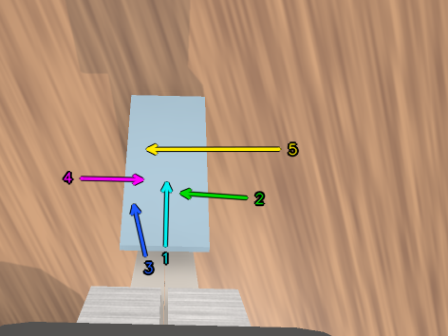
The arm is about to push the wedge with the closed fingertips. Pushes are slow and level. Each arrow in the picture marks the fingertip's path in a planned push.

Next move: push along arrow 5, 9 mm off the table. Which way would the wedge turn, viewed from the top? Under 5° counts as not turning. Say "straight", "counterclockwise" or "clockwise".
counterclockwise
